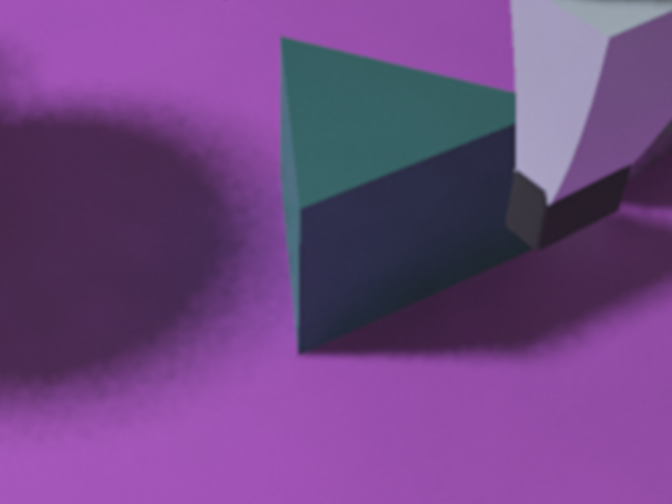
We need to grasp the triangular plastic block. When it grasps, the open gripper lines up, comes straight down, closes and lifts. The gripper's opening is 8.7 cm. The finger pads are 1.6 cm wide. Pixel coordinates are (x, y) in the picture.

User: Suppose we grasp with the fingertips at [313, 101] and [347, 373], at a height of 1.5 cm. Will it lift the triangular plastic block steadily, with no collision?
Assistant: Yes.
